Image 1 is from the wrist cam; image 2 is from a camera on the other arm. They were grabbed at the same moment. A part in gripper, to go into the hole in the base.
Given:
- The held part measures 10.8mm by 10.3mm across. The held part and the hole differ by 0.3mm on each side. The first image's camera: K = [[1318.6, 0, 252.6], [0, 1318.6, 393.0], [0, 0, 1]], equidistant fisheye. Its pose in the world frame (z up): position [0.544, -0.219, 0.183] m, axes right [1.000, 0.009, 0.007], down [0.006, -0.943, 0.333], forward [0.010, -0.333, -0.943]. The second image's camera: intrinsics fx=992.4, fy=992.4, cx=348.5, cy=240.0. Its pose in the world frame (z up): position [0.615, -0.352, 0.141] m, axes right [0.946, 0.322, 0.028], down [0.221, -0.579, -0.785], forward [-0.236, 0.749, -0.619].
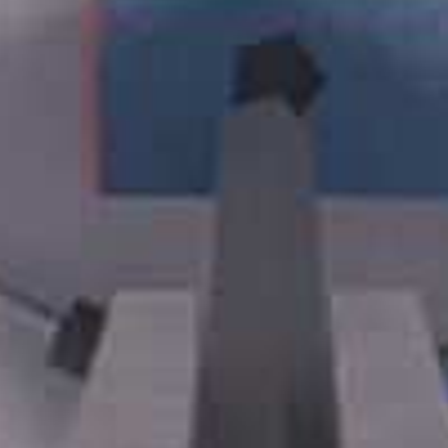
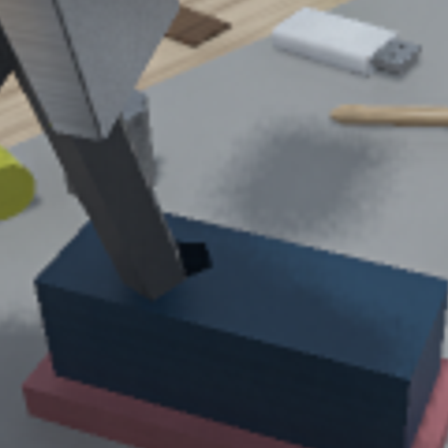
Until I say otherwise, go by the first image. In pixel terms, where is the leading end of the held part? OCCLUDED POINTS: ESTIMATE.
(263, 137)
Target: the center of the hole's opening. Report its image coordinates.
(276, 79)
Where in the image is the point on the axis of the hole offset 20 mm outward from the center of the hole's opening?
(281, 99)
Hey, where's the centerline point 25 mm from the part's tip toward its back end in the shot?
(262, 252)
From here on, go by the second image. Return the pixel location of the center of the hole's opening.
(181, 259)
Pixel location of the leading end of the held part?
(155, 272)
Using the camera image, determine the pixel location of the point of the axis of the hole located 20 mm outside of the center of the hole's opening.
(172, 163)
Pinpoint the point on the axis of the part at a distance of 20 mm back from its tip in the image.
(122, 201)
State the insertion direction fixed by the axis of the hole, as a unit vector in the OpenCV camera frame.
[-0.03, 0.78, 0.62]
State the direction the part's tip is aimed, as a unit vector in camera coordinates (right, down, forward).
[0.09, 0.56, 0.82]
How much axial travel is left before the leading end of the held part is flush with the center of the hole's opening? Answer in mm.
1.8 mm
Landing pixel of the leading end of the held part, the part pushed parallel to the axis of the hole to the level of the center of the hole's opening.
(156, 280)
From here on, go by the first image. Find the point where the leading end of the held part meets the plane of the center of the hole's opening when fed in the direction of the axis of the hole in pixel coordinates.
(263, 135)
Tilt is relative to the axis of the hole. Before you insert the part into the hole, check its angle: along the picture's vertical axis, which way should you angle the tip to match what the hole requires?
Down
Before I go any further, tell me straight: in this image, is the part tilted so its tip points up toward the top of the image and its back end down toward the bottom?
Yes
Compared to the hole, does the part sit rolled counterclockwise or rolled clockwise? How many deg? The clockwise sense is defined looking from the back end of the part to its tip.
1° counterclockwise
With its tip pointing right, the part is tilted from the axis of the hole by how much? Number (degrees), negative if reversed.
1
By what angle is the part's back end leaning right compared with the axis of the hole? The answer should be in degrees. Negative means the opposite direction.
-1
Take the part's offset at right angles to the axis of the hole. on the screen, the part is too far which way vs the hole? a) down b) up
a
